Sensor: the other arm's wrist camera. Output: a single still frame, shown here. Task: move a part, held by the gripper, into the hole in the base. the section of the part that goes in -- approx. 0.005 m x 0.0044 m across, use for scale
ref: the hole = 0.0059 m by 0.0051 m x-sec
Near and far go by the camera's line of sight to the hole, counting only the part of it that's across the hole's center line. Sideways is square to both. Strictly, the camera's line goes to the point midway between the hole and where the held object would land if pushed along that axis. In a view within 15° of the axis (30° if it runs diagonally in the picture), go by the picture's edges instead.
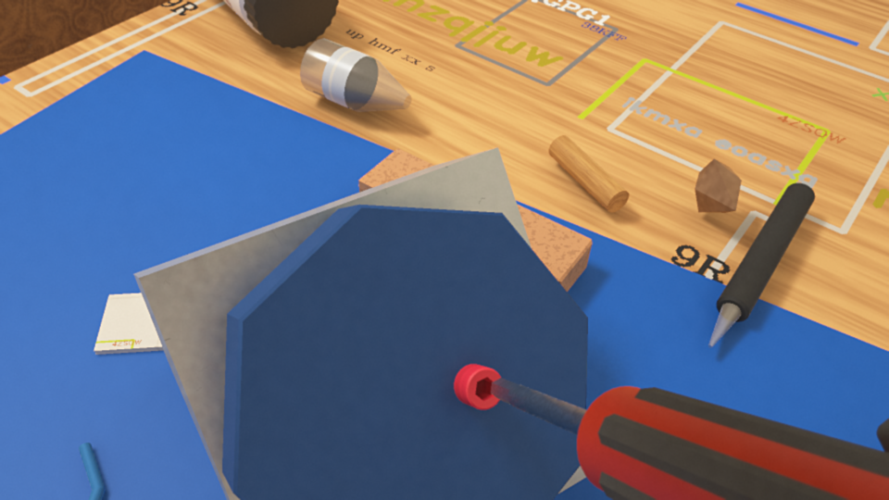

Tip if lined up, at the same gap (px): (494, 392)
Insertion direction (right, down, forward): [-0.40, 0.01, 0.91]
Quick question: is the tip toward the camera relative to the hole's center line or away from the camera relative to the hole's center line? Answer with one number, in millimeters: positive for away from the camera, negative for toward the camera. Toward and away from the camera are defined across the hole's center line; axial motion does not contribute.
1
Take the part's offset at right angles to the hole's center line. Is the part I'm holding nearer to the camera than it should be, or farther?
It's farther than it should be.
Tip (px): (499, 388)
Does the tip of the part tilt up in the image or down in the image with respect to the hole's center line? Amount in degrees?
Up, 2 degrees
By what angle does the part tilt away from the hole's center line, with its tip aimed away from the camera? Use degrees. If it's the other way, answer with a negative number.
3
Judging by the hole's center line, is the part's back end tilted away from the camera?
No
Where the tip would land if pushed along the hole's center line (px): (490, 385)
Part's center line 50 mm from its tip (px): (620, 438)
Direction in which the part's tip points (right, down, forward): [-0.34, 0.00, 0.94]
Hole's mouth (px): (485, 389)
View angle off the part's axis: 26 degrees
